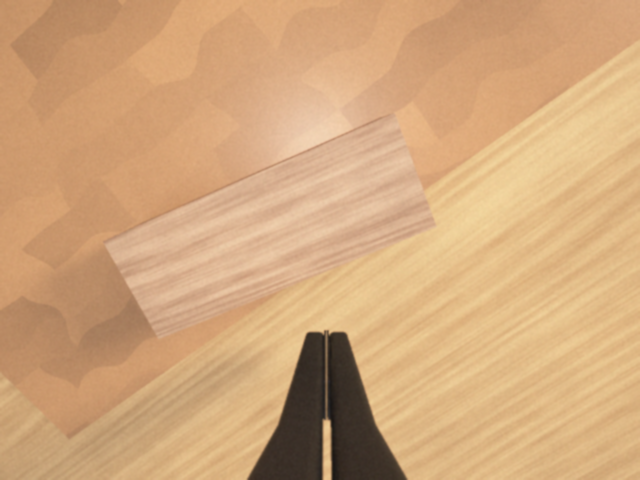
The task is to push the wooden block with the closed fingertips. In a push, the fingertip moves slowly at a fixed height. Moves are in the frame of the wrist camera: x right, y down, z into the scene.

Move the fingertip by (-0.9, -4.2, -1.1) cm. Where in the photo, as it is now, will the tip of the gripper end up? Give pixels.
(301, 233)

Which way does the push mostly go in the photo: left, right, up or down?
up

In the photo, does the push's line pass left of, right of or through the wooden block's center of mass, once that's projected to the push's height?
Right of it

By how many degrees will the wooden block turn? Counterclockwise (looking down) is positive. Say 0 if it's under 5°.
14
